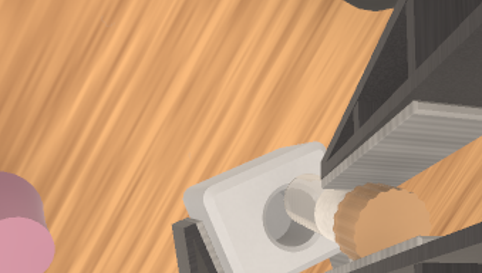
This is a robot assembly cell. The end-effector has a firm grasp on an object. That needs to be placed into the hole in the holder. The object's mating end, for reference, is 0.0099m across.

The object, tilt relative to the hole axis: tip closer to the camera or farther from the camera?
farther

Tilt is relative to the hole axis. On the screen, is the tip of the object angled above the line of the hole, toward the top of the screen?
Yes

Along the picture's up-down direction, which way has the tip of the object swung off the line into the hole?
Upward

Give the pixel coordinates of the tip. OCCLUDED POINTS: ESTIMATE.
(306, 198)

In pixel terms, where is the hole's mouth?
(294, 217)

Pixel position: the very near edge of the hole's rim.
(267, 216)

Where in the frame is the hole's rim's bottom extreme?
(293, 247)

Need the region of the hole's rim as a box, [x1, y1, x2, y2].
[267, 187, 321, 247]

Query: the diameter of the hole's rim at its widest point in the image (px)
59

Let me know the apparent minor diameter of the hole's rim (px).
53

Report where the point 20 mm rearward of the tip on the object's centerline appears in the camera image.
(347, 214)

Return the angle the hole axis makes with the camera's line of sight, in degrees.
23

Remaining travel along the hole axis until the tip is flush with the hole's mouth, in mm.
5.0 mm

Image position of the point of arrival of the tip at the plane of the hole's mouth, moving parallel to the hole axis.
(296, 198)
